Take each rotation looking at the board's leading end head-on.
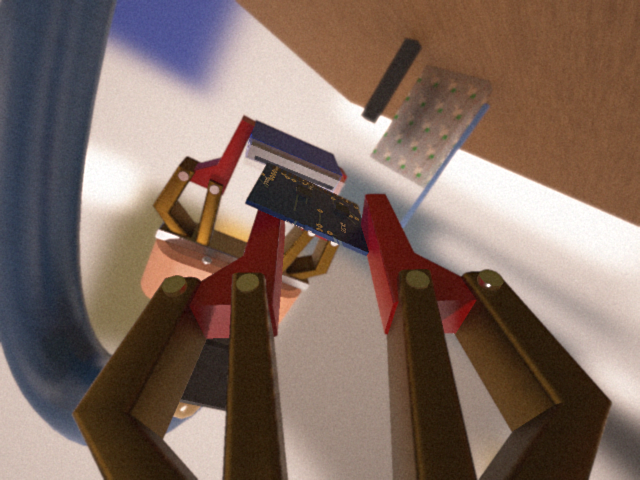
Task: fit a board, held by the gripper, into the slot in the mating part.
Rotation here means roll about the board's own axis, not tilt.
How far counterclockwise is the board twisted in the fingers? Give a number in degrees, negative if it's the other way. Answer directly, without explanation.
+26.0
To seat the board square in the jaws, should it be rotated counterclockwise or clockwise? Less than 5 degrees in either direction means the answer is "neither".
Clockwise
